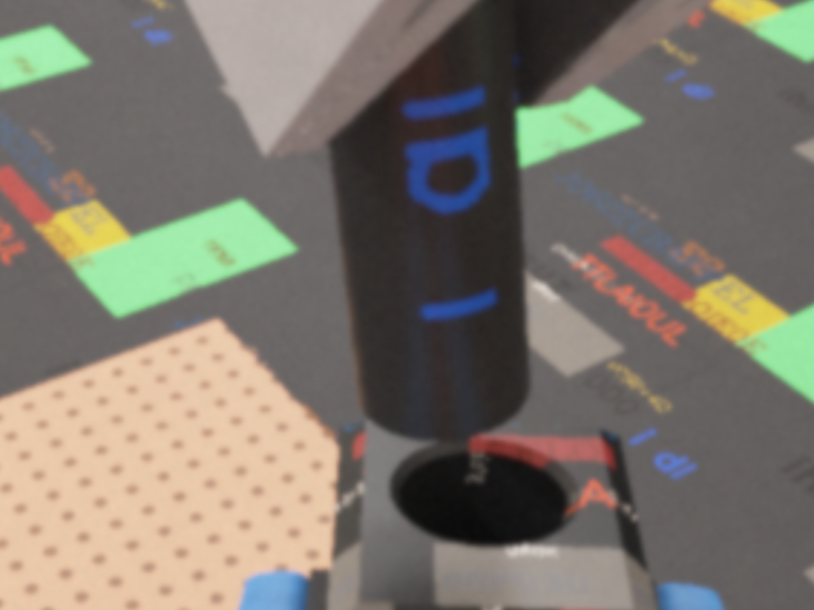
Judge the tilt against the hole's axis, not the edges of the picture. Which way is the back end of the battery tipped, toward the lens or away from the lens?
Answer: Toward the lens
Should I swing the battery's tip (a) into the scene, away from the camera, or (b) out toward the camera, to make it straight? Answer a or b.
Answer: b
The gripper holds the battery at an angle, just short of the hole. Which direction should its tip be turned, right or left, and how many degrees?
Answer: Left, 6 degrees
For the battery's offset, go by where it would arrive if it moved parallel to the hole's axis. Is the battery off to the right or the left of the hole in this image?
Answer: The left
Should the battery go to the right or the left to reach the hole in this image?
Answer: The right
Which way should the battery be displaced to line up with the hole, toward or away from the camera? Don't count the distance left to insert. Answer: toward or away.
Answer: away
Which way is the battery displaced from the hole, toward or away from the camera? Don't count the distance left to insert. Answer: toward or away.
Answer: toward
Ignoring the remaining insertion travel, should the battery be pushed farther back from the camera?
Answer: Yes.
